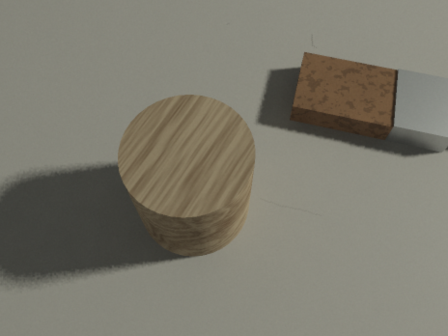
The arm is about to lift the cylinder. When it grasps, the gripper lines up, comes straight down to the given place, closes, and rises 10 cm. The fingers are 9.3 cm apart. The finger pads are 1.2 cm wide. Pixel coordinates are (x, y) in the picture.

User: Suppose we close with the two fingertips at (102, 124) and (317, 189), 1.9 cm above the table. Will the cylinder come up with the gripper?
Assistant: Yes.
